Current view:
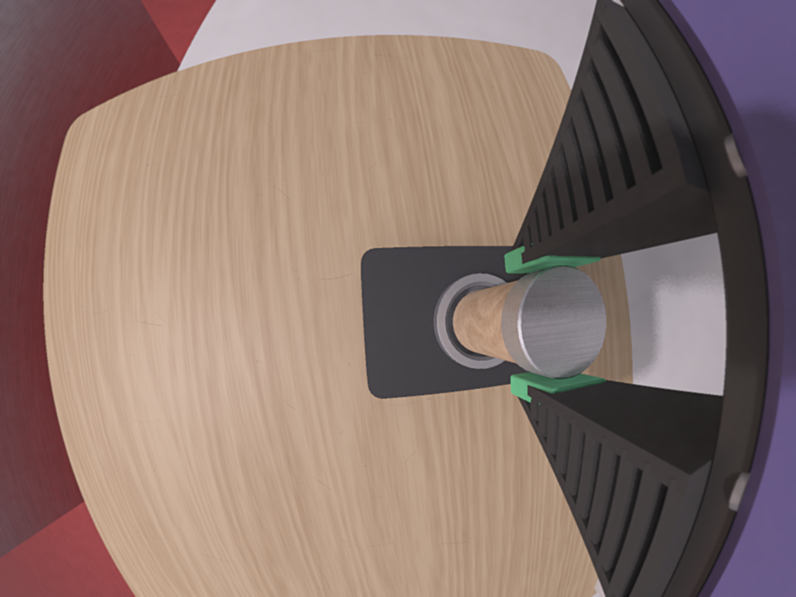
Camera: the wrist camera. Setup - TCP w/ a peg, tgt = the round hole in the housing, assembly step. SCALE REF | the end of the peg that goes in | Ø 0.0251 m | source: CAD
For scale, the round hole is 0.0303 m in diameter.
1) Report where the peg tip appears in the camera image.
(482, 321)
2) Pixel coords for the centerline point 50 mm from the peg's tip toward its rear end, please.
(552, 322)
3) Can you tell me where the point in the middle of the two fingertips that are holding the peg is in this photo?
(534, 322)
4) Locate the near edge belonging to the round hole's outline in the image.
(448, 320)
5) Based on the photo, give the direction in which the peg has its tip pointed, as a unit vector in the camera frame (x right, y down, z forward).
[-0.12, 0.06, 0.99]
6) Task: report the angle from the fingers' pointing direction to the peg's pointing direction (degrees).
0°
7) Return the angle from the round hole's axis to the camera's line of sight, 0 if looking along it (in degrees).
22°
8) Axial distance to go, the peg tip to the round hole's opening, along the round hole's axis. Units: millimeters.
4.0 mm
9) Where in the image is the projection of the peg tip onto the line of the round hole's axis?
(487, 321)
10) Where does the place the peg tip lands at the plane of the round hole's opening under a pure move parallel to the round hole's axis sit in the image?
(479, 321)
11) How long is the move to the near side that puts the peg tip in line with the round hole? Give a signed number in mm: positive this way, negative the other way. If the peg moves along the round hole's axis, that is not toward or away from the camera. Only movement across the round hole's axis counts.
-1.9
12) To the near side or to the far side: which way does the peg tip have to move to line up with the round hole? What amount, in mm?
Far side, 1.9 mm
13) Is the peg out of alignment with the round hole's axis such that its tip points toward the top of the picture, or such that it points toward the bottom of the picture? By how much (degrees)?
0°
